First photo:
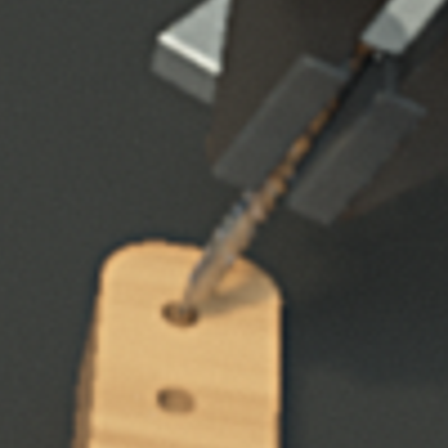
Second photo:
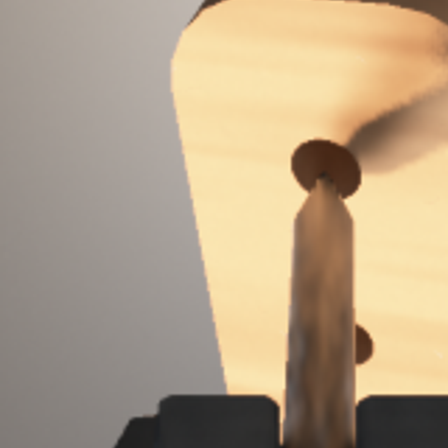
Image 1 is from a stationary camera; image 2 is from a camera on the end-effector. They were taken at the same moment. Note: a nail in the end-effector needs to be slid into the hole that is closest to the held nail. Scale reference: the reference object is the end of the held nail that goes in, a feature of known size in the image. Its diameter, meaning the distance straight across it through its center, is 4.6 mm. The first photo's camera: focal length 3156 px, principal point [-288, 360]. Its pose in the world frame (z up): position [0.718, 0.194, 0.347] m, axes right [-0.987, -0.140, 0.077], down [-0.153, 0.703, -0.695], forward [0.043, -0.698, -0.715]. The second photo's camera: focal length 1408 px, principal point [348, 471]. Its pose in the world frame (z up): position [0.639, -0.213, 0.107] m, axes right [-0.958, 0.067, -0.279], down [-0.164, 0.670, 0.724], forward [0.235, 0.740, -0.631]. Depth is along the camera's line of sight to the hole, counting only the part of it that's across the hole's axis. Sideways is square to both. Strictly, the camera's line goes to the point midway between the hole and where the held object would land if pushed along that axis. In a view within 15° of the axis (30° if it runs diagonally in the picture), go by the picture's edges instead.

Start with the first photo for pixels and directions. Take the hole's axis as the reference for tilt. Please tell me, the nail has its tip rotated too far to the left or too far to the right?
Too far to the left.

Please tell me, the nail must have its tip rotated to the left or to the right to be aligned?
To the right.

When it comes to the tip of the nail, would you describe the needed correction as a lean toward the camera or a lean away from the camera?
Away

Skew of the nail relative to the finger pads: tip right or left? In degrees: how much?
0 deg
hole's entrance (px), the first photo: [180, 314]
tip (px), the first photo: [180, 315]
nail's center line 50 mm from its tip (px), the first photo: [346, 71]
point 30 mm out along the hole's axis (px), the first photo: [218, 165]
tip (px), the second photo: [324, 176]
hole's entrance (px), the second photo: [325, 170]
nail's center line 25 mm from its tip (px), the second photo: [320, 387]
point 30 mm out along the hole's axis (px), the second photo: [190, 446]
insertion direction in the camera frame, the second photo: [0.28, -0.72, 0.63]
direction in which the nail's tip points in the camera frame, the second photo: [0.00, -0.70, 0.72]
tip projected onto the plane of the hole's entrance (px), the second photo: [325, 174]
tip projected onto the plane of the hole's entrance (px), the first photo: [179, 316]
